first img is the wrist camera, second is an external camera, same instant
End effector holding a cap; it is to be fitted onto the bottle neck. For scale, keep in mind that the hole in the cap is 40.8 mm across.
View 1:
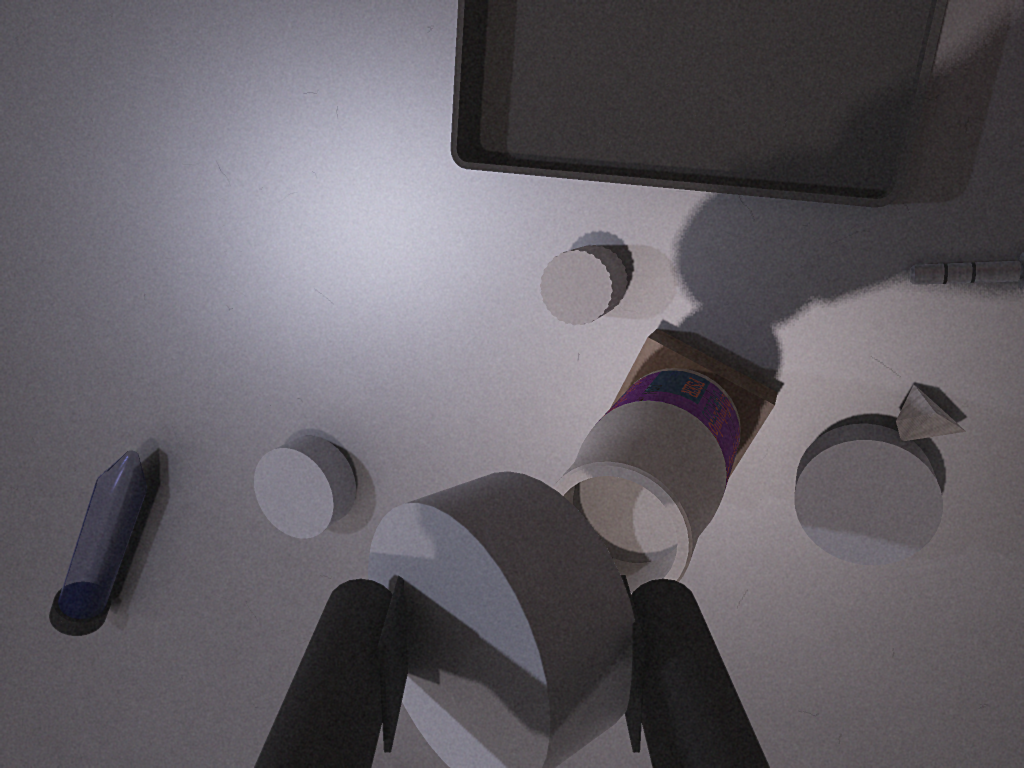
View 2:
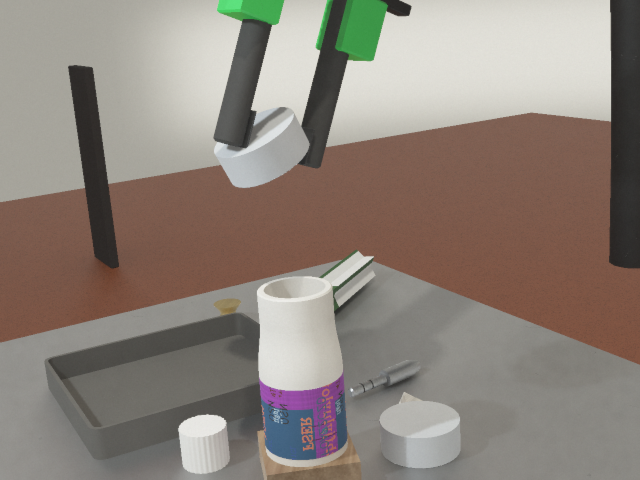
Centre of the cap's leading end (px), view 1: (534, 601)
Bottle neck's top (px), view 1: (613, 535)
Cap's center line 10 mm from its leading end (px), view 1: (488, 624)
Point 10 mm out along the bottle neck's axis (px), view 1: (602, 553)
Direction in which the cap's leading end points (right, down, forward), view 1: [0.74, -0.18, 0.64]
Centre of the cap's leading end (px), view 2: (270, 161)
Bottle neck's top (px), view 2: (294, 287)
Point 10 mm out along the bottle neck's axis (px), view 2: (293, 269)
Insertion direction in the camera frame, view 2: [0.07, 0.96, 0.27]
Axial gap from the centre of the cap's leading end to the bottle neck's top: 63 mm
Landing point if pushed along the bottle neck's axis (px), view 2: (279, 278)
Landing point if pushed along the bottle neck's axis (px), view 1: (624, 469)

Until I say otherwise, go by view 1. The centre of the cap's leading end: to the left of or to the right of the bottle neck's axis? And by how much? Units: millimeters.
Right, 2 mm

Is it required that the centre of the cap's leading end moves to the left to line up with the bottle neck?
Yes

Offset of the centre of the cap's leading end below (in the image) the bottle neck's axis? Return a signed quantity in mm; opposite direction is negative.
-18

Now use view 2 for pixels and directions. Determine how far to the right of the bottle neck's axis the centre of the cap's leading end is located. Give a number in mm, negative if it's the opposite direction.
-7

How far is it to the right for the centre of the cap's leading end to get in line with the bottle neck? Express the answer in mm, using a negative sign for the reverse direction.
7
